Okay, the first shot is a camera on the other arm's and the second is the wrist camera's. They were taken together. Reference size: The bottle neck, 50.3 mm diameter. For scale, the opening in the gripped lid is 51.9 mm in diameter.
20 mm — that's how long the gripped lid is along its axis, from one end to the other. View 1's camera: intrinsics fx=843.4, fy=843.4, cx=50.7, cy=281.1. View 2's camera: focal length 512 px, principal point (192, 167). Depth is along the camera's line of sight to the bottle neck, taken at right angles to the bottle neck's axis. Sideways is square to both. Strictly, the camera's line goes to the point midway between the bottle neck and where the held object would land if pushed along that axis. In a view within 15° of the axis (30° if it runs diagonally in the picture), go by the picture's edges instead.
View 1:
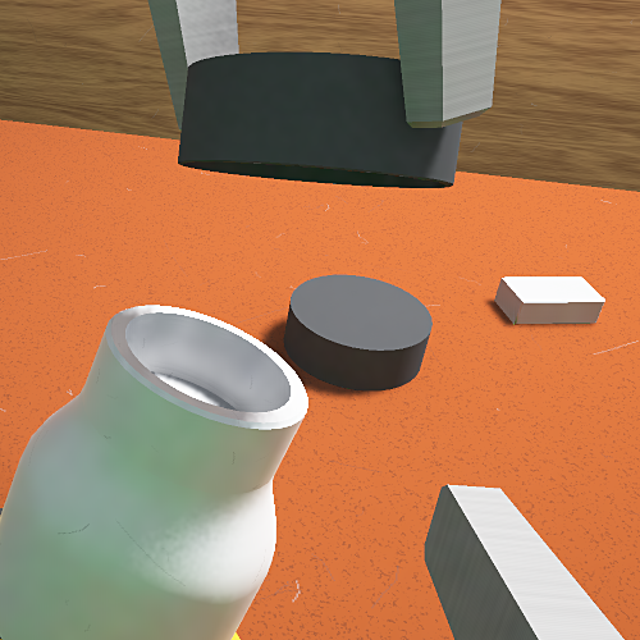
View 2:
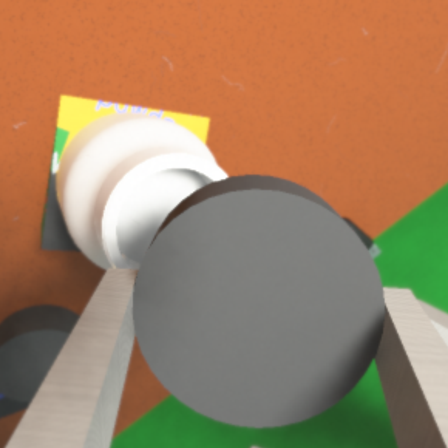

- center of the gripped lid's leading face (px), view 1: (309, 175)
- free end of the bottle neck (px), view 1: (207, 358)
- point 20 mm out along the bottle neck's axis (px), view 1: (239, 285)
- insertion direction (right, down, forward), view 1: [-0.29, 0.86, 0.41]
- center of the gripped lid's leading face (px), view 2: (252, 279)
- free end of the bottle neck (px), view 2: (175, 226)
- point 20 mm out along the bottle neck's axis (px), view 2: (194, 244)
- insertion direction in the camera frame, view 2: [-0.32, -0.16, 0.93]
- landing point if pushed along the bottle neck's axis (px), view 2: (190, 226)
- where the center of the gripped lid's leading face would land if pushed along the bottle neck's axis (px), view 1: (220, 371)

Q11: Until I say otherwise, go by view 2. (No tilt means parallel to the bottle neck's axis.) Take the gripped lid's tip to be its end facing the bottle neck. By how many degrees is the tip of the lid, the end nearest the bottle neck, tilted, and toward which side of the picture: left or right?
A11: 23° to the right
